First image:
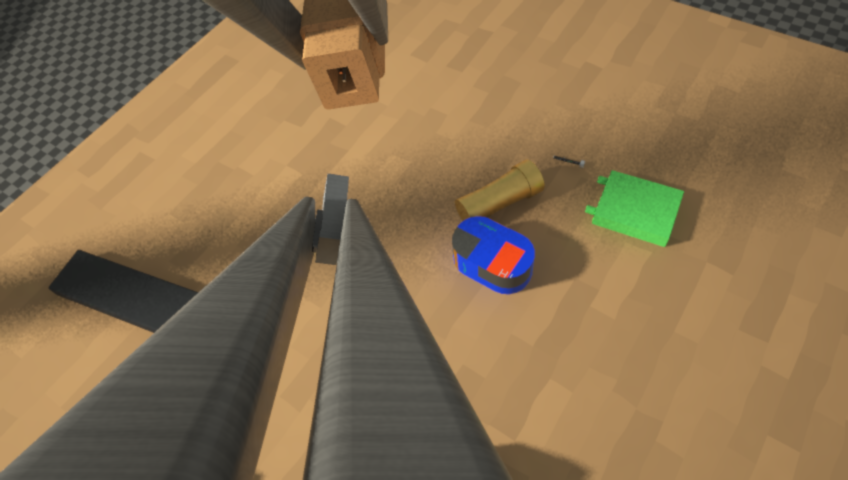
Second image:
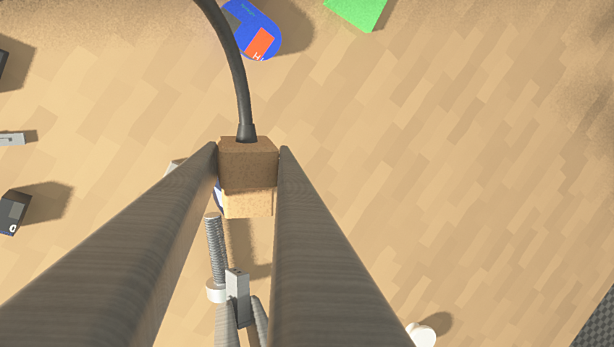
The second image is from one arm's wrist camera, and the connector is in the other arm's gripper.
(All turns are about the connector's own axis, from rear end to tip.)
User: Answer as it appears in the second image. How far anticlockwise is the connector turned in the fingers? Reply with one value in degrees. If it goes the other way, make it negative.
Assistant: 8
